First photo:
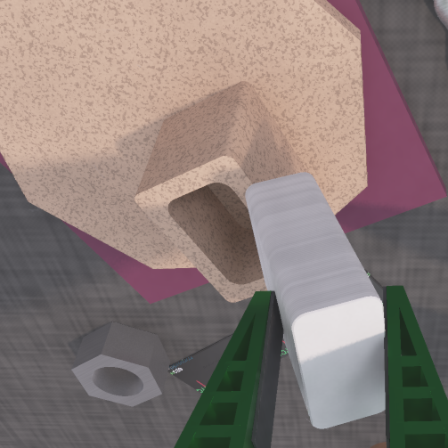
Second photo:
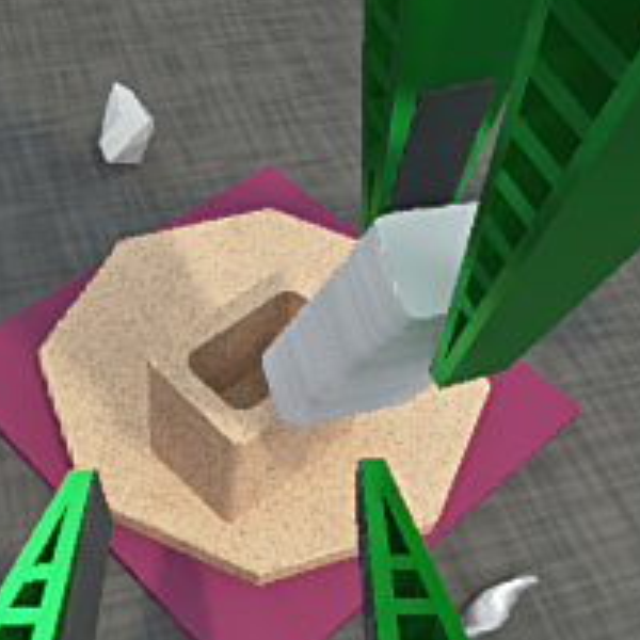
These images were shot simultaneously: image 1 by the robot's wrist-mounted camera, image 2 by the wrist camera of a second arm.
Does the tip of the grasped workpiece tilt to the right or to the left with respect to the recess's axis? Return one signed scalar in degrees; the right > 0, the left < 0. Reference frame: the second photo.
-16
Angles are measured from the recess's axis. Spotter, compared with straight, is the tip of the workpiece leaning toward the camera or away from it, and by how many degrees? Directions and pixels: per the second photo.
Away from the camera, 12°
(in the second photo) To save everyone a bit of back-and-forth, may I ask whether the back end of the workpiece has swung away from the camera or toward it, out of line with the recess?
Toward
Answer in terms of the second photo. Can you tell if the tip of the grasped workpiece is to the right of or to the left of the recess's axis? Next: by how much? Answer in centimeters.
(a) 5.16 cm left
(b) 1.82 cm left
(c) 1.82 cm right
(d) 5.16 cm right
c
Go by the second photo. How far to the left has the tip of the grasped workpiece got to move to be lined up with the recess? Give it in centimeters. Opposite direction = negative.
1.82
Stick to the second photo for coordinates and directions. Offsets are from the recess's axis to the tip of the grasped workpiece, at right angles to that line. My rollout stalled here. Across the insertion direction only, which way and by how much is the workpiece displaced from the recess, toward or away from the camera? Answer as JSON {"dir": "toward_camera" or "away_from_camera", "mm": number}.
{"dir": "toward_camera", "mm": 12.3}
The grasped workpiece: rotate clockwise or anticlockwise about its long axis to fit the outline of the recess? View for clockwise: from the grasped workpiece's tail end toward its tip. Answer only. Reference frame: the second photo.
anticlockwise
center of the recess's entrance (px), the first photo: [229, 237]
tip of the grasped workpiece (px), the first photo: [288, 233]
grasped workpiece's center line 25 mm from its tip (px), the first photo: [310, 284]
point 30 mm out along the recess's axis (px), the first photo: [214, 311]
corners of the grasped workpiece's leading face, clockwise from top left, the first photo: [242, 185], [313, 168], [328, 275], [266, 291]
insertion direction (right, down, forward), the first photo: [0.04, -0.76, 0.65]
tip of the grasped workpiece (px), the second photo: [338, 377]
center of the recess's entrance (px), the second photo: [266, 347]
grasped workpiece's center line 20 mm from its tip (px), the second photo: [378, 341]
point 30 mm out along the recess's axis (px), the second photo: [280, 258]
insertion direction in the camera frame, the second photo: [-0.06, 0.48, 0.87]
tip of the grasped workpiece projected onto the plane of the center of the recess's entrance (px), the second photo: [331, 402]
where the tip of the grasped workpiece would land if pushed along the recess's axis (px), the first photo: [291, 211]
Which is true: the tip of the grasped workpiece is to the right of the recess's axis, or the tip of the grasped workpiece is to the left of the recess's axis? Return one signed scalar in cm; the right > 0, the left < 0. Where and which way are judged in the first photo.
1.66
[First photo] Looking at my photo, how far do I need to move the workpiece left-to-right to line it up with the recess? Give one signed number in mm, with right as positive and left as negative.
-16.6 mm
